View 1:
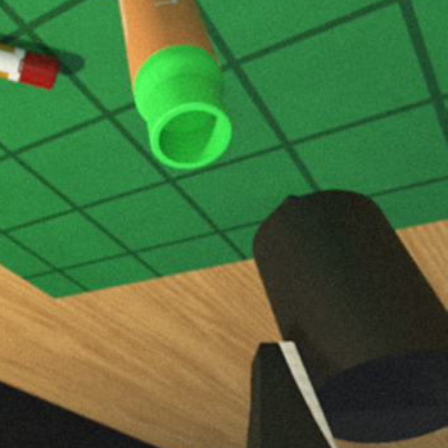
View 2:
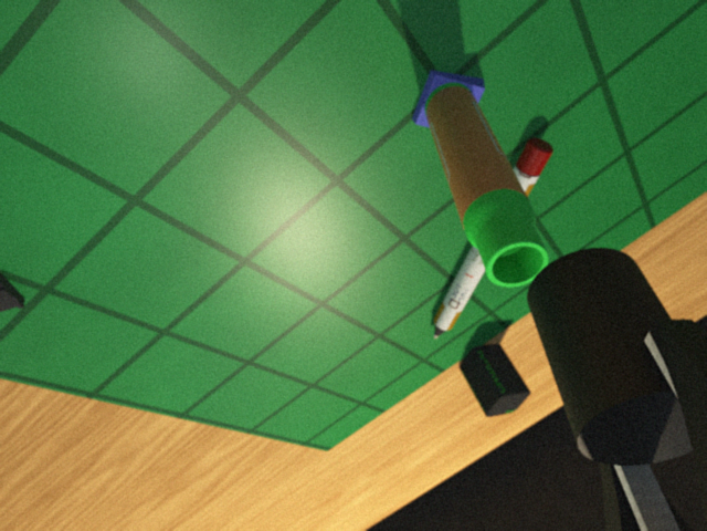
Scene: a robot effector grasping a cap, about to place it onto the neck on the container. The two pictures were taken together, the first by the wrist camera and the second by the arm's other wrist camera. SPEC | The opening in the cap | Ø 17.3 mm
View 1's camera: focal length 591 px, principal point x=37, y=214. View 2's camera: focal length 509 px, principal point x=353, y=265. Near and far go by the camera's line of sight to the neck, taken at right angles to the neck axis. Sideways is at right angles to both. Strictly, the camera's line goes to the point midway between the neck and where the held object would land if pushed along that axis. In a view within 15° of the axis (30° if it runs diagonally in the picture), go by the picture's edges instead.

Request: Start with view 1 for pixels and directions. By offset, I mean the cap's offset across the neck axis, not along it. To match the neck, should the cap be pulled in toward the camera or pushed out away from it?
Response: Pulled in

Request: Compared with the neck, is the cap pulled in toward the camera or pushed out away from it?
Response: Pushed out

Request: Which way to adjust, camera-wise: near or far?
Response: Near.

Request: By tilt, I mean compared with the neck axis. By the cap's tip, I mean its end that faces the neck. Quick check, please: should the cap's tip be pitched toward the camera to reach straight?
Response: Yes

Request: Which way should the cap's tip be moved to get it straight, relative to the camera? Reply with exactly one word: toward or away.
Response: toward

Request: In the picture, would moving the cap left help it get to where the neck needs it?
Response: Yes

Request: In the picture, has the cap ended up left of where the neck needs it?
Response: No

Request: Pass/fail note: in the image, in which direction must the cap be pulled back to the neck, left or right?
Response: Left
